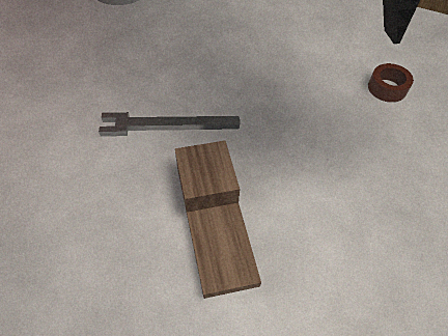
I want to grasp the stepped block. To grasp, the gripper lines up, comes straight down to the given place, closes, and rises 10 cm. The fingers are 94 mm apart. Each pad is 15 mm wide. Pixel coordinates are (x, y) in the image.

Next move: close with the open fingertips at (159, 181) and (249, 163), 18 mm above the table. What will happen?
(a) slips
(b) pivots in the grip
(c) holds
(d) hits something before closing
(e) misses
c
